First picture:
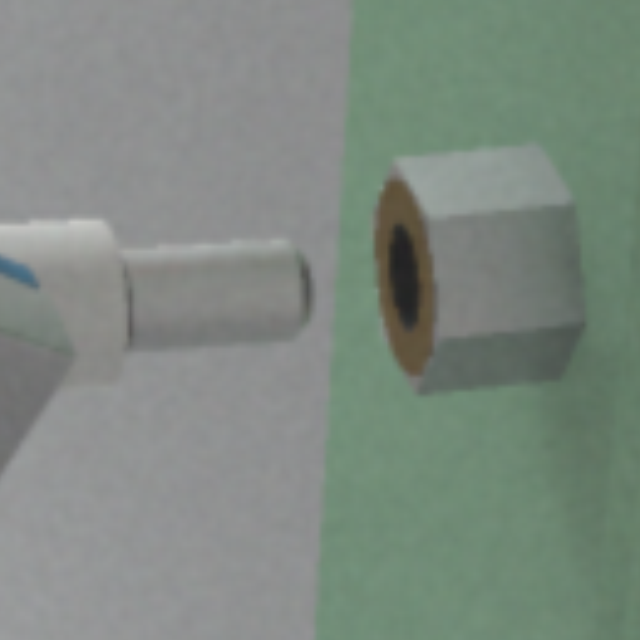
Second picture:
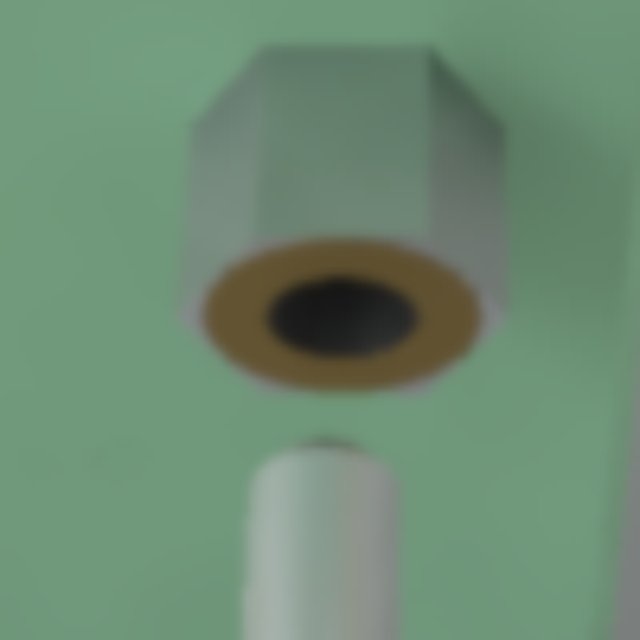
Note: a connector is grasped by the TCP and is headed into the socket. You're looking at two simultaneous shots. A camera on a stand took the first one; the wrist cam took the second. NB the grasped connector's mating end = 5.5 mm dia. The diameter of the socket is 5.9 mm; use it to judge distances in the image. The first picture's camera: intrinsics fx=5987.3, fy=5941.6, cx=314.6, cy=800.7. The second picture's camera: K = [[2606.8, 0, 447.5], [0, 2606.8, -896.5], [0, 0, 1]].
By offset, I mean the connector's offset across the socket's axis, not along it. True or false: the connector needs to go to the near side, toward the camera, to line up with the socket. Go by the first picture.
True
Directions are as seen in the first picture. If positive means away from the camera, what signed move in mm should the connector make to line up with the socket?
-0.6 mm
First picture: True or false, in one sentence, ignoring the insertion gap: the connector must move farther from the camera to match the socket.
False, it must not move farther from the camera.
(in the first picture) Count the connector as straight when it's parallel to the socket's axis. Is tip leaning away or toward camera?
away
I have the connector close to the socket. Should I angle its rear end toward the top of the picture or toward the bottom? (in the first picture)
Bottom
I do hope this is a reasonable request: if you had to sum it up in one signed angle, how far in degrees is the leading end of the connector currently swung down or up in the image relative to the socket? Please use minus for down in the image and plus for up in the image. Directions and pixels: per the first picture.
-2°
